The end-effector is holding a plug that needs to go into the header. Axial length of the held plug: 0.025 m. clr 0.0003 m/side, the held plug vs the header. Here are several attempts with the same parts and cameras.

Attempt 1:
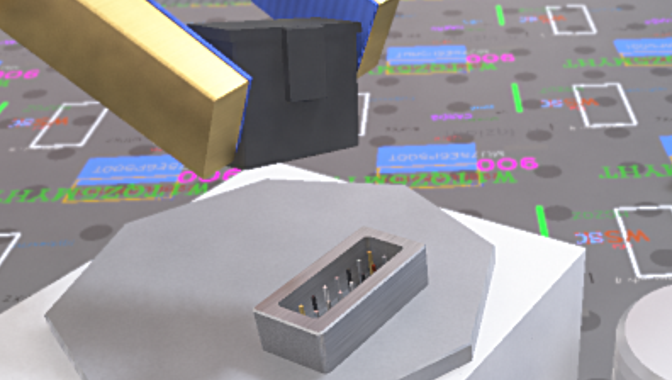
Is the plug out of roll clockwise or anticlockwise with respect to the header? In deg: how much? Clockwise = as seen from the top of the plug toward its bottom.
Clockwise, 5°
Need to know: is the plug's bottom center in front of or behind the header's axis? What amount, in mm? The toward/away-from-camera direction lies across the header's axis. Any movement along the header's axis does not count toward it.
Behind, 4 mm
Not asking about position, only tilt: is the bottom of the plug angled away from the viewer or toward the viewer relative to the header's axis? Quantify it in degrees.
Toward, 12°
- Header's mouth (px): (343, 274)

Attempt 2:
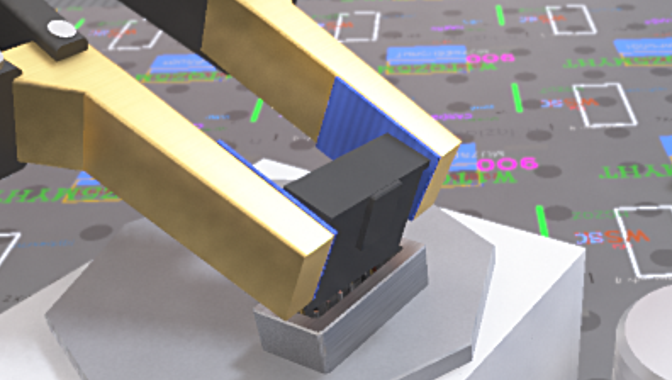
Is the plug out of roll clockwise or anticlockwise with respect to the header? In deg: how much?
0°
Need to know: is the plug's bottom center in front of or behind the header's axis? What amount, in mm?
In front, 4 mm
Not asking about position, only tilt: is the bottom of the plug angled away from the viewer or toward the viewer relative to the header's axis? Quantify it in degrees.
Away, 10°
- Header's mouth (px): (343, 274)

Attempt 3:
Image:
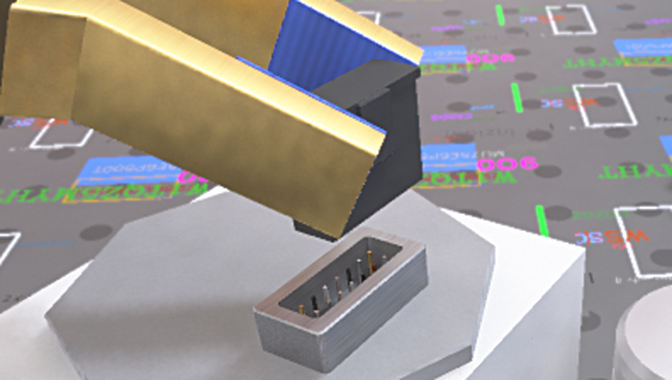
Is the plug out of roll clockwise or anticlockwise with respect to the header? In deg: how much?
Clockwise, 1°
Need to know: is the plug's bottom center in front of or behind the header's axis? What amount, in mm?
Behind, 1 mm
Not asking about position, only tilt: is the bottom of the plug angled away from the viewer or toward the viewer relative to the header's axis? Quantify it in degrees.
0°
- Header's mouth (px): (343, 274)

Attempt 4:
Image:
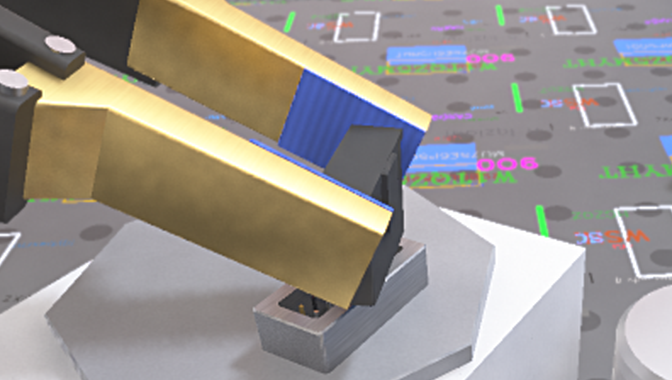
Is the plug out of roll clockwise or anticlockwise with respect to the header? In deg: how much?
Anticlockwise, 23°
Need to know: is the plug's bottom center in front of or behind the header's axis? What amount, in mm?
In front, 2 mm
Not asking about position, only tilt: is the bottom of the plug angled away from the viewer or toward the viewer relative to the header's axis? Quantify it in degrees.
0°
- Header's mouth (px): (343, 274)

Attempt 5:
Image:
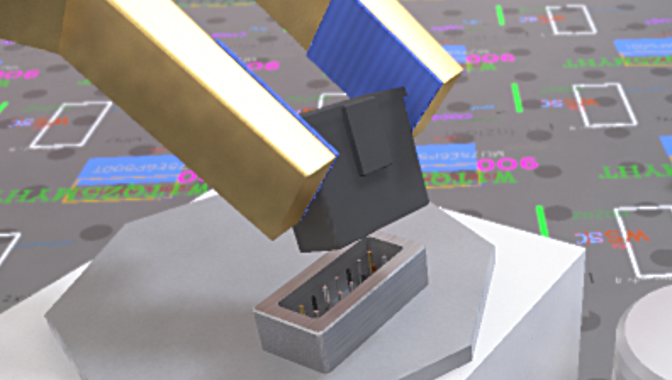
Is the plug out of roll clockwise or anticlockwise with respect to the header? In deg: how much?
Anticlockwise, 2°
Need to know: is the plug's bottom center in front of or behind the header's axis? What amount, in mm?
In front, 7 mm
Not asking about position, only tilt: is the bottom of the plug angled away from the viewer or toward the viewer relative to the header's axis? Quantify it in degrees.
Toward, 19°
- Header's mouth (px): (343, 274)

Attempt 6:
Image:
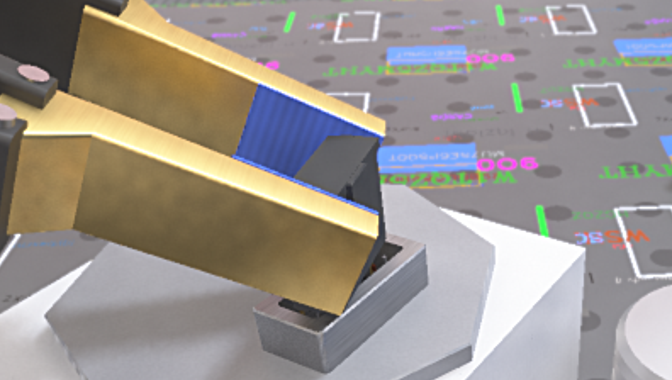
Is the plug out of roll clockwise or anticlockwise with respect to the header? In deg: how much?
Anticlockwise, 18°
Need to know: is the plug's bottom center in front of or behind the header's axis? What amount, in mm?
0 mm
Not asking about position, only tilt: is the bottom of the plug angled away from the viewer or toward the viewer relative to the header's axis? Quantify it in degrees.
0°
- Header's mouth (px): (343, 274)

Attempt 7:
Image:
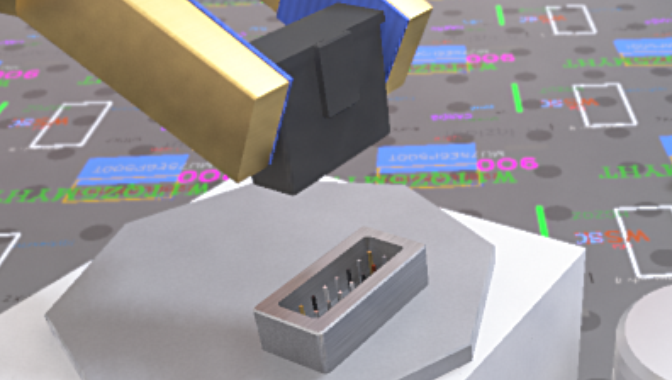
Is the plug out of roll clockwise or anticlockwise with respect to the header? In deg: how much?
0°
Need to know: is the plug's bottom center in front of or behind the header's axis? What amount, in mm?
0 mm
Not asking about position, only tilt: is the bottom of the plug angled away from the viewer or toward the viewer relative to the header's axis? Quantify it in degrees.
0°
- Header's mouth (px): (343, 274)

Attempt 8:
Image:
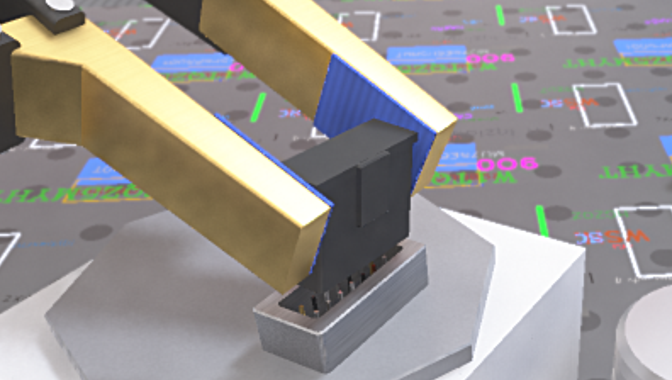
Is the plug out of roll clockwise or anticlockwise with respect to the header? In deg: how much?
0°
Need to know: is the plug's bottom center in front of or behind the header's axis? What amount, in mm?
In front, 2 mm
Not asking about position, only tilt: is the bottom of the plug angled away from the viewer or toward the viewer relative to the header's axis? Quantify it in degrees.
Toward, 1°
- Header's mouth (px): (343, 274)
